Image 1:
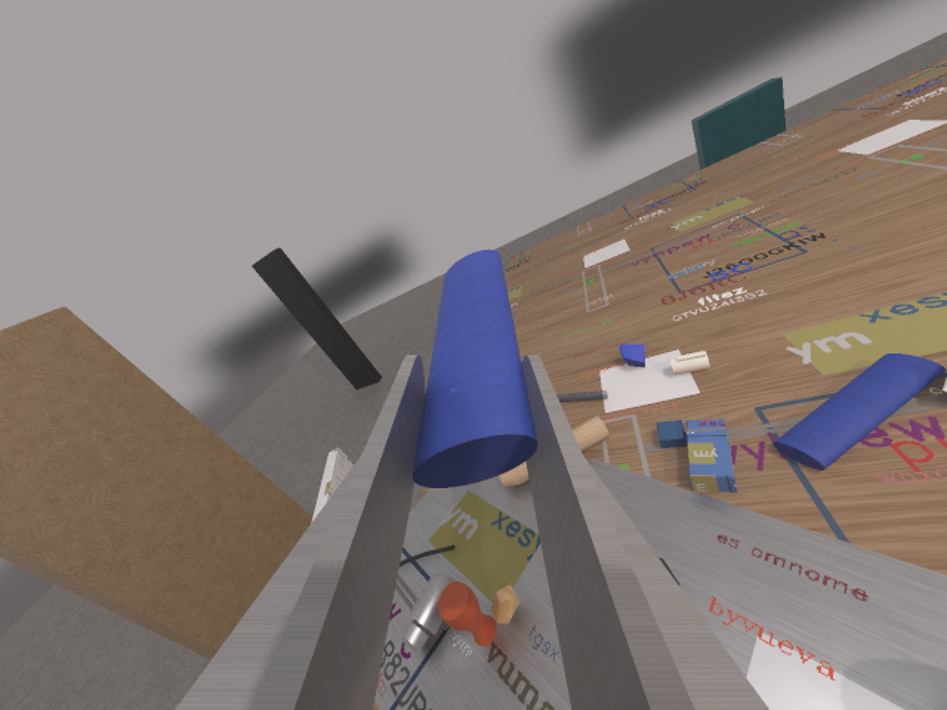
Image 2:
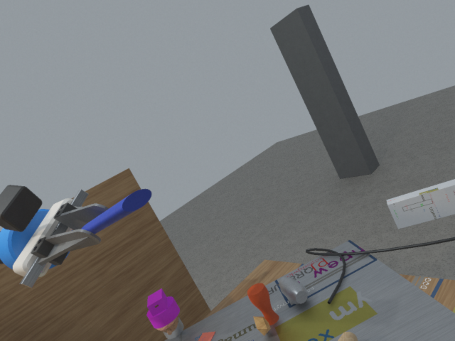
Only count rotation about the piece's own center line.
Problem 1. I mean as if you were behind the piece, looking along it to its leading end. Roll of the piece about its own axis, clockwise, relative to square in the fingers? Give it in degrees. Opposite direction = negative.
-28
